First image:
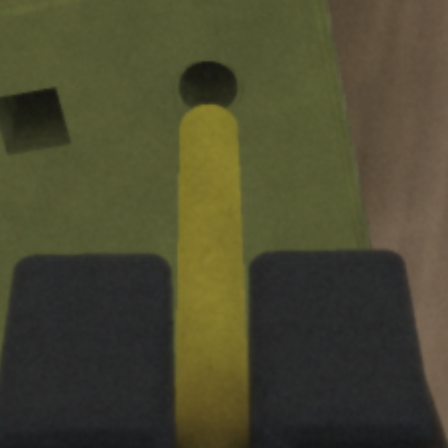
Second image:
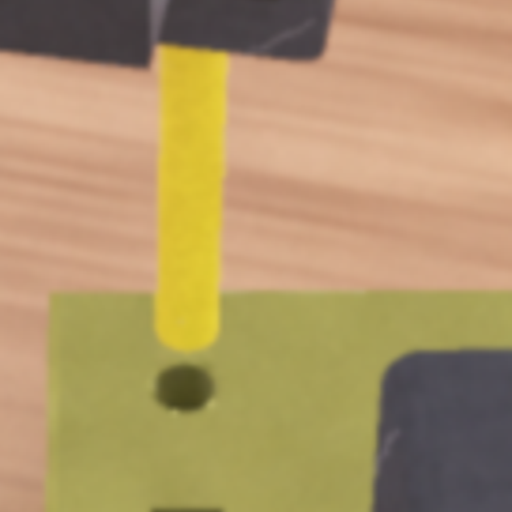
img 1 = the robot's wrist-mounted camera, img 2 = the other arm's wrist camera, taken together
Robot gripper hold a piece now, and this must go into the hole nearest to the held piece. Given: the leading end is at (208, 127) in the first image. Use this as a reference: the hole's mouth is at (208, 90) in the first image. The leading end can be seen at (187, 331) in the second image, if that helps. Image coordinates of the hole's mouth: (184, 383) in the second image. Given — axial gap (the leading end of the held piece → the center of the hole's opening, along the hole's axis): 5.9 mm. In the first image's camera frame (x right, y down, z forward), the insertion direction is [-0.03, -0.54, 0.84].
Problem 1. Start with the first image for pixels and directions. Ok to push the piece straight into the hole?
Yes. It's lined up and straight, so guide it straight in.
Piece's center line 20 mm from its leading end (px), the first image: (210, 275)
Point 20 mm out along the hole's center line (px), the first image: (210, 226)
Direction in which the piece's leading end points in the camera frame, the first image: [-0.03, -0.54, 0.84]
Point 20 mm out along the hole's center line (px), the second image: (189, 195)
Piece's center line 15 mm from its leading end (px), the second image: (190, 186)
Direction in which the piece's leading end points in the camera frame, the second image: [0.01, 0.67, 0.75]
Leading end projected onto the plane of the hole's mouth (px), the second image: (185, 384)
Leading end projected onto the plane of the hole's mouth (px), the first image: (208, 90)
